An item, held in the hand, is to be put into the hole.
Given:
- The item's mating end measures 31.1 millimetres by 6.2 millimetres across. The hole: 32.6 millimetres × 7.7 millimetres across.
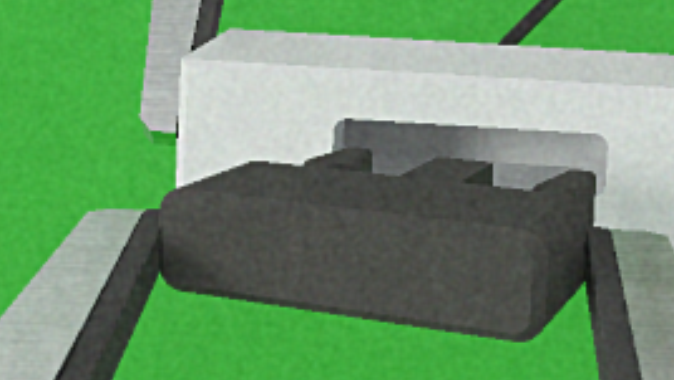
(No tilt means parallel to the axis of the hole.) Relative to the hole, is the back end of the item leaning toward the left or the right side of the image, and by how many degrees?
Toward the left side, 19 degrees

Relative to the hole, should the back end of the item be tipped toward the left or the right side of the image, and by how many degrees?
Toward the right side, 19 degrees
